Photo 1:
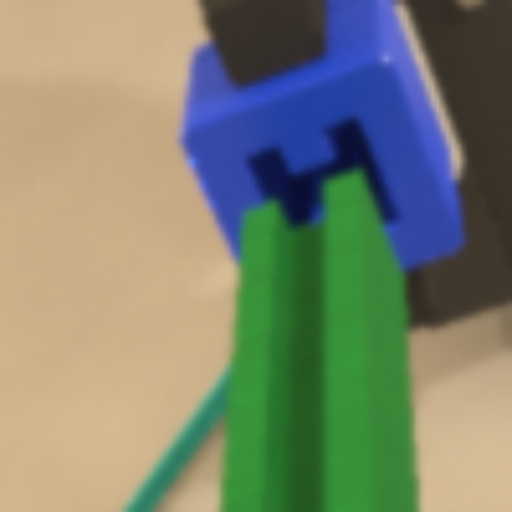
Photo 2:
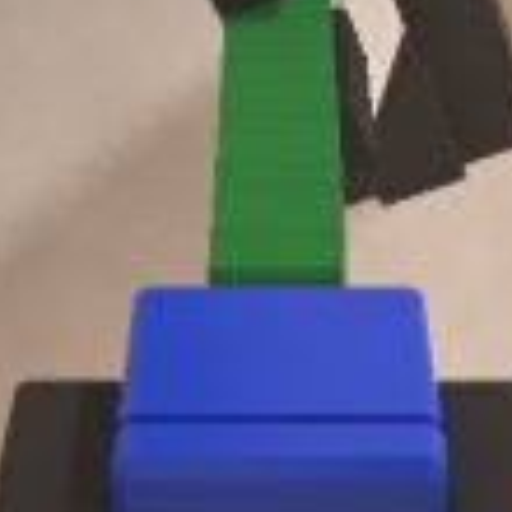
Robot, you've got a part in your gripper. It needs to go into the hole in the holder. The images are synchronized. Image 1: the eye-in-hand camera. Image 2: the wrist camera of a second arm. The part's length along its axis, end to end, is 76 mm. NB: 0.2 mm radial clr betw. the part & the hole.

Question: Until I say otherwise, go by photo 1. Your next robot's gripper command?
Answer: It's lined up and straight, so push it straight in.

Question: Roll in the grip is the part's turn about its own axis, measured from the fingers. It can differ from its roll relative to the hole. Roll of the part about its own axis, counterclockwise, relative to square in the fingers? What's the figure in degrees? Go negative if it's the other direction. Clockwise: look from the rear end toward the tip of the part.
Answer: 21.6
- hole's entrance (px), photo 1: (323, 191)
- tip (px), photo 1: (324, 241)
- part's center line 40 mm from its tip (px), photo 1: (324, 460)
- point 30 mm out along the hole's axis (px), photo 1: (324, 331)
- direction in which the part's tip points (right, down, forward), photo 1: [-0.01, -0.53, 0.85]
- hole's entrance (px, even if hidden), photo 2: (279, 405)
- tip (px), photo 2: (277, 331)
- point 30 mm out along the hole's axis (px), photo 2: (279, 227)
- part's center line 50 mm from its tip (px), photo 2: (278, 91)
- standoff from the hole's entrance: 11.4 mm
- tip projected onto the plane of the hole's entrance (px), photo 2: (277, 405)
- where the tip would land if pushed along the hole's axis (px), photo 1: (323, 192)
